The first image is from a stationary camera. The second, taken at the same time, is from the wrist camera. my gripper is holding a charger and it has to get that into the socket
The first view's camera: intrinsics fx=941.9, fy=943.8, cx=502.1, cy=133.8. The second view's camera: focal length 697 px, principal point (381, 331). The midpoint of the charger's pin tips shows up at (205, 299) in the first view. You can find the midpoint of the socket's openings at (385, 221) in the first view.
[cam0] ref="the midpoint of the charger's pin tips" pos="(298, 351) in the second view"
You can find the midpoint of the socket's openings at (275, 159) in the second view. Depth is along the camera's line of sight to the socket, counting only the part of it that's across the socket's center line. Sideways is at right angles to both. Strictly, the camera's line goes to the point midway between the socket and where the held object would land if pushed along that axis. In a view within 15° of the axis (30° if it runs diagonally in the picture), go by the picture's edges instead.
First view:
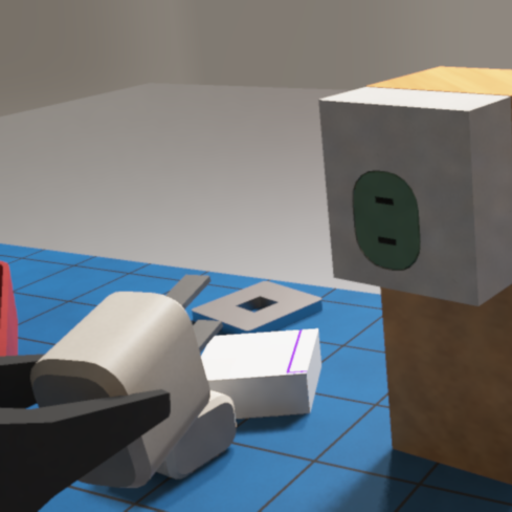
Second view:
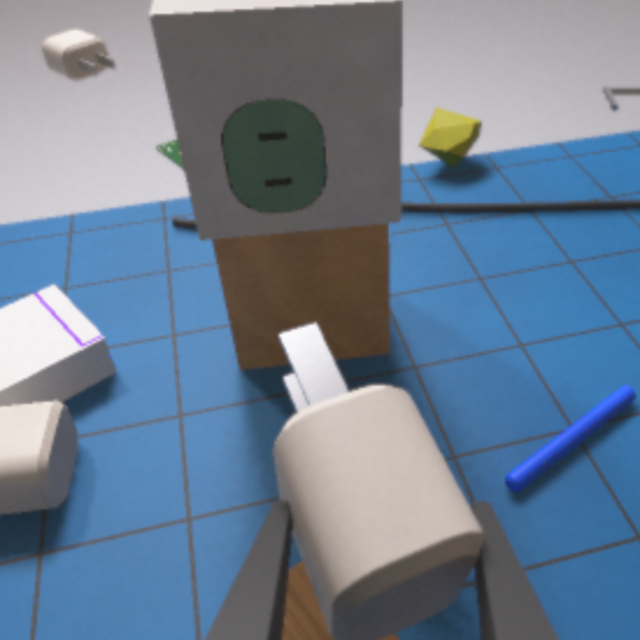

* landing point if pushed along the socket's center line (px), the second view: (281, 151)
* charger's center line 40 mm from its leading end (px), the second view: (394, 566)
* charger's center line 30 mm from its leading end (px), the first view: (131, 380)
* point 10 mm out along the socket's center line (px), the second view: (277, 180)

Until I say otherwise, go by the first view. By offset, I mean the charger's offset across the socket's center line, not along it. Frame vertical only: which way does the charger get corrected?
Toward the bottom

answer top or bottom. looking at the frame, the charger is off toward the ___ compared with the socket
top

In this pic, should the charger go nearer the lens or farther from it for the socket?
Farther

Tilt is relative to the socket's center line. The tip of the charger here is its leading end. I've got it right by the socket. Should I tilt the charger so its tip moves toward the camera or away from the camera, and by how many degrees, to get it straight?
Tip toward the camera, 9°

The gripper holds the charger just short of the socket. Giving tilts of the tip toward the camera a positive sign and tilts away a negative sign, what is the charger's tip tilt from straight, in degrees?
-9°
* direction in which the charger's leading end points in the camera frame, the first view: [0.24, -0.41, 0.88]

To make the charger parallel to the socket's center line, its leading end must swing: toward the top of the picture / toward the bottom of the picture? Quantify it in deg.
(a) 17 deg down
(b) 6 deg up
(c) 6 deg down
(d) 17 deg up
a

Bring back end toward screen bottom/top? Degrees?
Toward screen top, 17°
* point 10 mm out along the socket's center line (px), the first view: (364, 230)
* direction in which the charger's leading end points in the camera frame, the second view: [-0.40, -0.75, 0.53]
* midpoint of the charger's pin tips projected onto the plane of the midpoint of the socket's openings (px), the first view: (389, 215)
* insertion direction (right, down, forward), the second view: [-0.14, -0.67, 0.73]
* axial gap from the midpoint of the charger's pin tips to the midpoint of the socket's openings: 72.1 mm
